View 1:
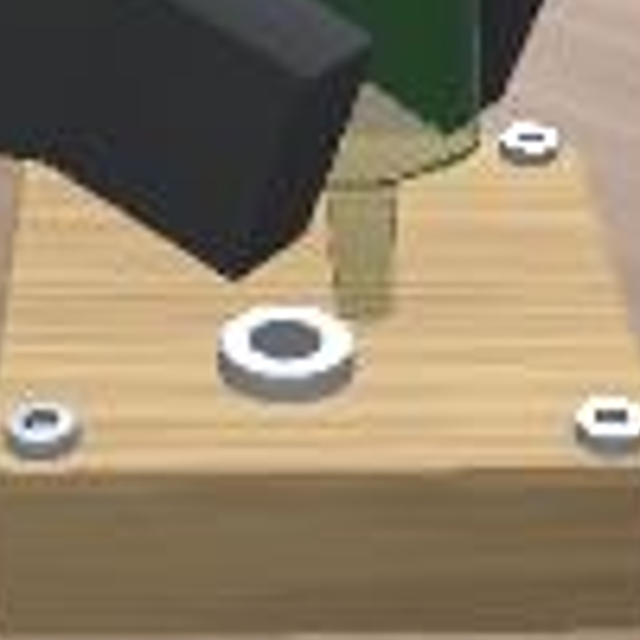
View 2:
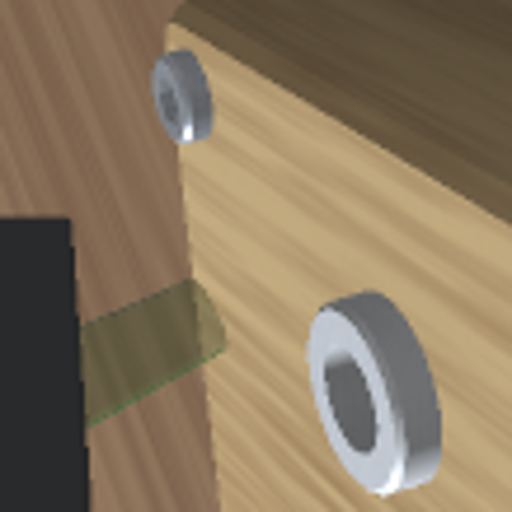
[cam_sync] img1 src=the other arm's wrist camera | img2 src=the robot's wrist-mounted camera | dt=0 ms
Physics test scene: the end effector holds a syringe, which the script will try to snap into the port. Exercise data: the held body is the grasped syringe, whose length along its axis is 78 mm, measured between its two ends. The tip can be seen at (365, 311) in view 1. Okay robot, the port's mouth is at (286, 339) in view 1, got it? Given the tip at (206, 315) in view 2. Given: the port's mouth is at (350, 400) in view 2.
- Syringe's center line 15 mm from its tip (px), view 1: (358, 138)
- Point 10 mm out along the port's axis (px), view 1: (288, 238)
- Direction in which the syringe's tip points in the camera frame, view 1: [0.05, 0.95, 0.29]
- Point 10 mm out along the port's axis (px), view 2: (189, 448)
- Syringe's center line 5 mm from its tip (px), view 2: (131, 352)
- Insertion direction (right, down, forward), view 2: [0.95, -0.28, 0.13]
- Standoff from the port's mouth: 5.8 mm
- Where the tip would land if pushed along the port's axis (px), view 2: (296, 289)
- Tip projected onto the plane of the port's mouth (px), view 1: (362, 370)

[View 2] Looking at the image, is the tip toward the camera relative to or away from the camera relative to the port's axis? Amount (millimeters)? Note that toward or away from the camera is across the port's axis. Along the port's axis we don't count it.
3.2 mm away

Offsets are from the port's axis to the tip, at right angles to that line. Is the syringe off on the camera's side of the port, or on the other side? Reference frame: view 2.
the other side

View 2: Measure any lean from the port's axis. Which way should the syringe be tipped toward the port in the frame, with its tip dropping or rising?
dropping

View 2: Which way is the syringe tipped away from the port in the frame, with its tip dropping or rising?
rising

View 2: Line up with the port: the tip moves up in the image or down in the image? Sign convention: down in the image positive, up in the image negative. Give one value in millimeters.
7.2
